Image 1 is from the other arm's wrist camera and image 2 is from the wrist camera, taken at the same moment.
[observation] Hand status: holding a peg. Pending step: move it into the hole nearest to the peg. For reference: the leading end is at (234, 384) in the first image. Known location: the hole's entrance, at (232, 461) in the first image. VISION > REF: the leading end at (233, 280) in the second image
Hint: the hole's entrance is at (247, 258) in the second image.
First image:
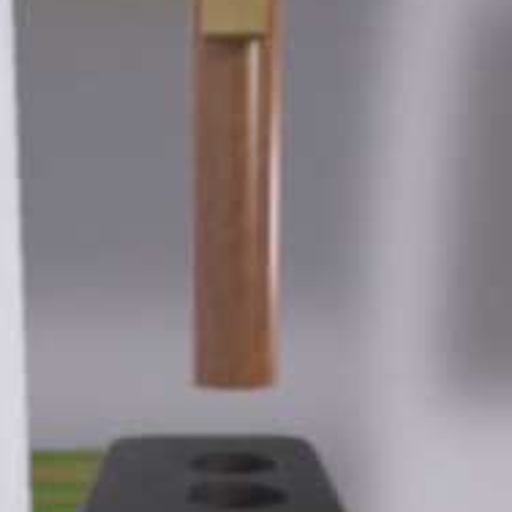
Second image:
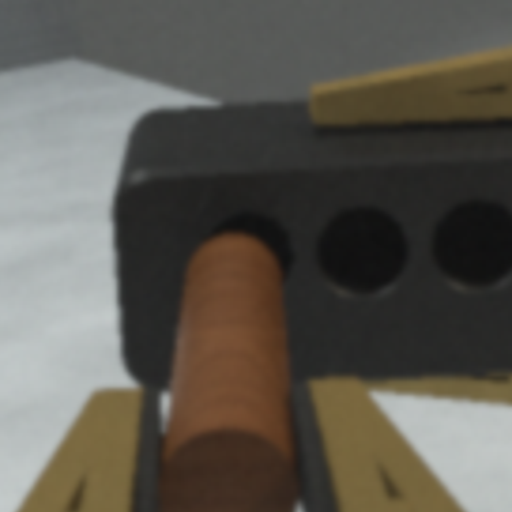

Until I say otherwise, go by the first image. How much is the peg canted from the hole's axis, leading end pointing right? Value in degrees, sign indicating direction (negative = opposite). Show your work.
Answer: Leading end at (234, 384)
30 mm back along its center line: (235, 144)
If it were straight, that would be at (235, 143)
The difference has a component of 0.8 px left
At about 8.13 px/mm, that's 0.8 / 8.13 = 0.1 mm
Its rear end leans asin(0.1 / 30) = 0° that way
Final answer: 0

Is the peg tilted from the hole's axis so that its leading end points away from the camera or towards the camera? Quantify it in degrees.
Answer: 2° towards

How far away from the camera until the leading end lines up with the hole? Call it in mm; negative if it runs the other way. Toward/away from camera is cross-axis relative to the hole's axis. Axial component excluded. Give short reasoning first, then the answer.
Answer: The first image: leading end at (234, 384), hole at (232, 461)
The second image: leading end at (233, 280), hole at (247, 258)
Let g be the gap along the axis, d the offset away from the first image's camera, and s the offset to the right in the first image
s ≈ 0.2 mm
In the first image it looks 10.1 mm out along the axis: 0.97 g + 0.25 d = 10.1
In the second image it looks -2.0 mm across the axis (right is positive): -0.99 d + 0.12 s = -2.0
Solving: g = 9.9 mm, d = 2.0 mm
Final answer: -2.0
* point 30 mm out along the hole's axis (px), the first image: (233, 225)
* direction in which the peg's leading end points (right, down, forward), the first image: [0.00, 0.99, 0.17]
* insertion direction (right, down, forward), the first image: [0.00, 0.98, 0.20]
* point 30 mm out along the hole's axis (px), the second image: (259, 338)
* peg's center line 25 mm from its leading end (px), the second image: (231, 353)
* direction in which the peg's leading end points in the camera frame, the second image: [0.01, -0.19, 0.98]
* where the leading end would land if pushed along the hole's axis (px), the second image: (231, 257)
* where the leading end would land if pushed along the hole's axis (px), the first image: (234, 458)
